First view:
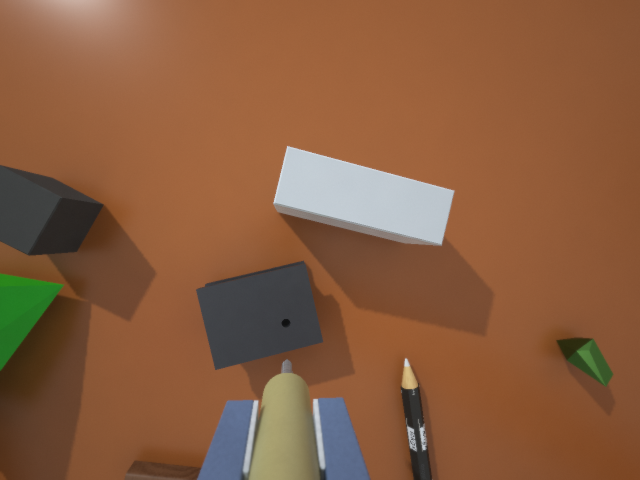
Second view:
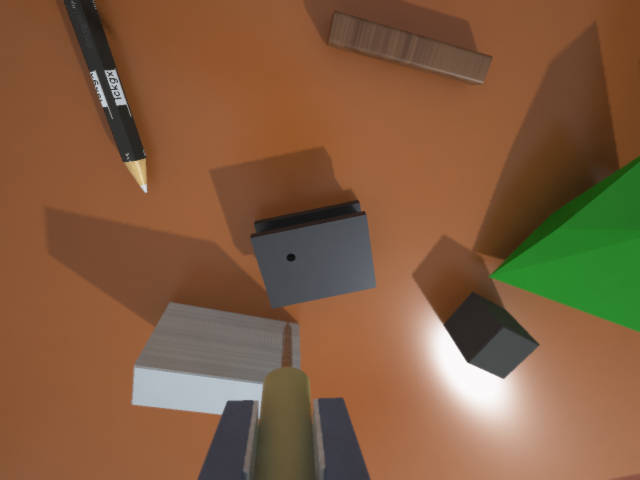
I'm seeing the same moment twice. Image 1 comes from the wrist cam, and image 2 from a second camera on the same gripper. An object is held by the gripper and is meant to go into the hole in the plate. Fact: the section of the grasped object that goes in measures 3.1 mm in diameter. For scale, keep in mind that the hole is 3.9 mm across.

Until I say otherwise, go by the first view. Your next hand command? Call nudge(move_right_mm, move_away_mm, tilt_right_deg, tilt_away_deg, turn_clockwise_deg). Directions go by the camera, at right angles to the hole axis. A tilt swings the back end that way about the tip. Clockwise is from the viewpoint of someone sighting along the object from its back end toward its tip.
nudge(-0.8, -0.2, 0, 0, 0)
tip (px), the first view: (287, 359)
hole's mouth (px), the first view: (286, 323)
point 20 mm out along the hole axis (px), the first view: (285, 337)
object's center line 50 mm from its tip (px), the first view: (284, 474)
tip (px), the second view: (287, 322)
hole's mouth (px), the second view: (291, 257)
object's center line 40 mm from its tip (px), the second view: (285, 453)
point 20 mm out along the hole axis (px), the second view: (290, 283)
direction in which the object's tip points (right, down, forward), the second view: [-0.08, -0.42, 0.90]
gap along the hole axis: 42.6 mm
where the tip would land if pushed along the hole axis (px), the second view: (289, 257)
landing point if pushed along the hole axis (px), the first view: (287, 323)

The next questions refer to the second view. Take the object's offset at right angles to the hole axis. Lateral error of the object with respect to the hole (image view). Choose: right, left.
Left

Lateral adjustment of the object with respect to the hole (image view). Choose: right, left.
Right
